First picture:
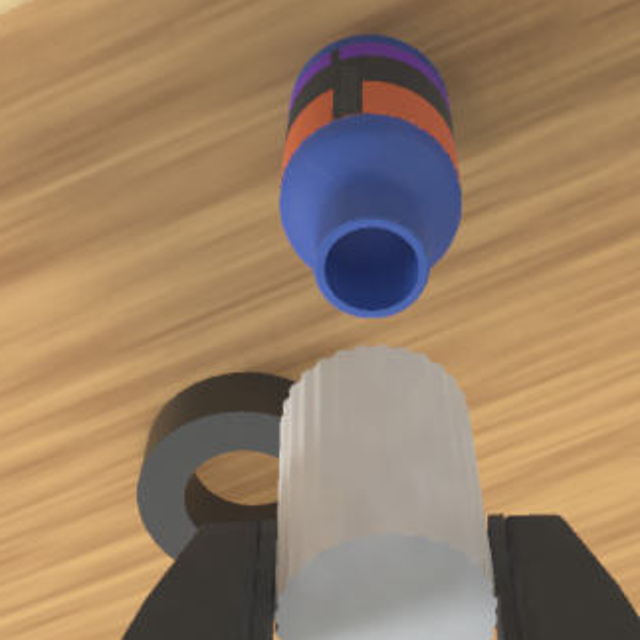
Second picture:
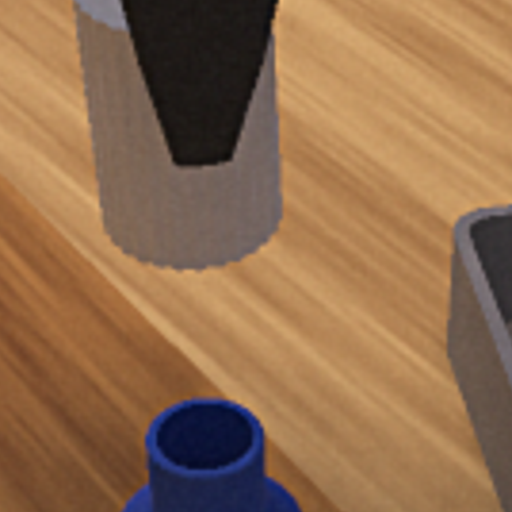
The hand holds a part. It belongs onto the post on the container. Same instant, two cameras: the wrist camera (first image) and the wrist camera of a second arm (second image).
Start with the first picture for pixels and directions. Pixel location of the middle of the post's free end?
(371, 269)
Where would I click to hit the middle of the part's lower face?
(375, 423)
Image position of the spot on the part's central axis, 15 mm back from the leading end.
(381, 516)
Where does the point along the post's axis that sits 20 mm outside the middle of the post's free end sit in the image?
(372, 354)
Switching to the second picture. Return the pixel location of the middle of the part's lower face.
(192, 212)
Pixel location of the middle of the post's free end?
(205, 436)
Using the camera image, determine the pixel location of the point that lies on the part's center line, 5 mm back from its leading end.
(189, 175)
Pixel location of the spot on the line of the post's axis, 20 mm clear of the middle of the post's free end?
(197, 309)
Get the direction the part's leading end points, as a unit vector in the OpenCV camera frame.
[-0.03, 0.69, 0.72]
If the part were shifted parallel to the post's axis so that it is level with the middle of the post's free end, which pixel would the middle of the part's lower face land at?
(206, 437)
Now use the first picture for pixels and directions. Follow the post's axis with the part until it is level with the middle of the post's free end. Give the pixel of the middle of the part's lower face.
(373, 268)
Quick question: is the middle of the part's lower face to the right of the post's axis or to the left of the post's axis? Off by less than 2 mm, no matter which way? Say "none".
none
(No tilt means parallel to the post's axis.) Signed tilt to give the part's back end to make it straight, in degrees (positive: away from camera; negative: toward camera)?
-1.6°
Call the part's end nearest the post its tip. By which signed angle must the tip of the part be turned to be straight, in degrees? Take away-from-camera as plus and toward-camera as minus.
+1.6°
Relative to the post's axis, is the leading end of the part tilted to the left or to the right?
Left
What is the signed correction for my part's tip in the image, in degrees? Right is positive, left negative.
1.6°
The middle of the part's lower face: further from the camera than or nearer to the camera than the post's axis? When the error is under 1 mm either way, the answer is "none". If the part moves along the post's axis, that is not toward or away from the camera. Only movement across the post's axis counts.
none
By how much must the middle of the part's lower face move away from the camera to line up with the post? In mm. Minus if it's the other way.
0
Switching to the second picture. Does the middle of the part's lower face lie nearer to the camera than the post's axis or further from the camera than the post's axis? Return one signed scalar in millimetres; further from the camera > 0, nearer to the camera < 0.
0
